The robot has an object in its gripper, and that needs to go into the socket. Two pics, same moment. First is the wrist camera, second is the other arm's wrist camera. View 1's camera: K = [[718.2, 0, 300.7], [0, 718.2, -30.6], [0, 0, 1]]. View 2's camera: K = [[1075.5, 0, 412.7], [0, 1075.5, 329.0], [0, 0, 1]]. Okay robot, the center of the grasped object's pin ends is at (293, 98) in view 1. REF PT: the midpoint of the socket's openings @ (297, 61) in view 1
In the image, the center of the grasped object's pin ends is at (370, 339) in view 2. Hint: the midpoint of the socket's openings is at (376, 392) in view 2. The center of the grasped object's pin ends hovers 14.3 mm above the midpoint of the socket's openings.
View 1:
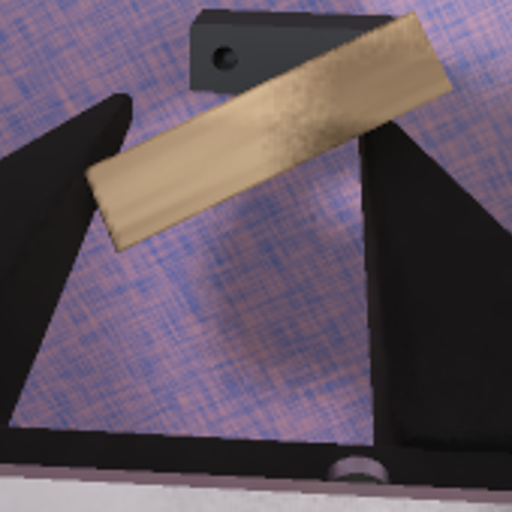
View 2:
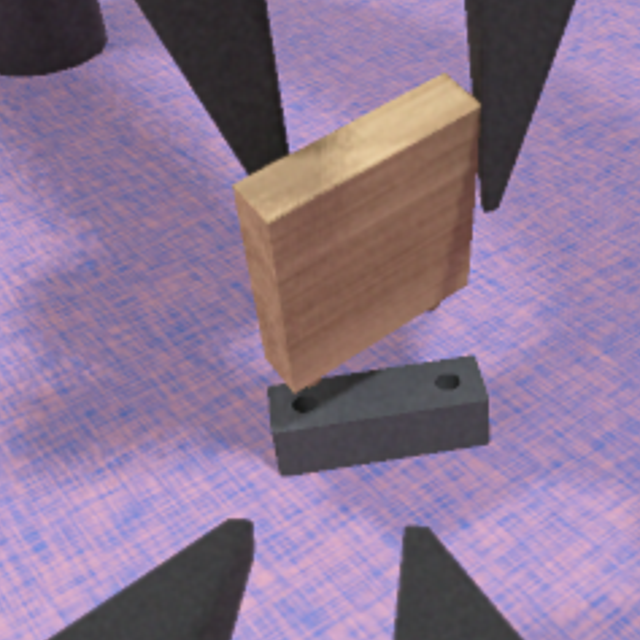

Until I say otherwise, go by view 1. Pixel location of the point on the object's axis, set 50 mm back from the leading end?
(277, 117)
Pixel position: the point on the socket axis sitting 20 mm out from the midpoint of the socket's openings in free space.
(293, 88)
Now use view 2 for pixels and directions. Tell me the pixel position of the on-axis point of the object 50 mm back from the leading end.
(364, 210)
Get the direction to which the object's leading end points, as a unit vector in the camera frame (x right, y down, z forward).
[-0.01, 0.57, 0.82]
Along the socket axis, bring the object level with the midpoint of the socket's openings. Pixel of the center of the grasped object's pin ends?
(374, 381)
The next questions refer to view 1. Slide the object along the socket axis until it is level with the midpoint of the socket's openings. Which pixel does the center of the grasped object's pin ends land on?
(296, 79)
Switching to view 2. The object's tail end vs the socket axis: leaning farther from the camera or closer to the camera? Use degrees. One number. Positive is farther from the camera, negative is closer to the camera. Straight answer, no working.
-17
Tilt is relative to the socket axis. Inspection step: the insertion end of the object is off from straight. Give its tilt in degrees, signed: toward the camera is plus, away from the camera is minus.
-17°
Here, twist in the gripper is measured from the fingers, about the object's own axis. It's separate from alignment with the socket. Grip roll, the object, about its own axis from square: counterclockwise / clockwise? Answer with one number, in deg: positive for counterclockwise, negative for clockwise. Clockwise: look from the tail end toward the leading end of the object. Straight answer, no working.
28
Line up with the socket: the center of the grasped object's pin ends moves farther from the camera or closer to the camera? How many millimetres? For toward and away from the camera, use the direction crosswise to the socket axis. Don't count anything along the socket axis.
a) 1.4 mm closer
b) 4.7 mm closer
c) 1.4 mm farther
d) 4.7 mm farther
b
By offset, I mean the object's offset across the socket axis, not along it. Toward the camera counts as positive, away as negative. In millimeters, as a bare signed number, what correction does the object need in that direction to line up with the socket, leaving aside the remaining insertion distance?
4.7
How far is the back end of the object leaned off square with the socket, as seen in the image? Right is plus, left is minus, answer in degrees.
2°
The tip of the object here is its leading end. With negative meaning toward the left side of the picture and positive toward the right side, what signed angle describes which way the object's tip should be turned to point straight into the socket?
+2°
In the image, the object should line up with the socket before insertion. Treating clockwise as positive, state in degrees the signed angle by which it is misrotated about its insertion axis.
-28°
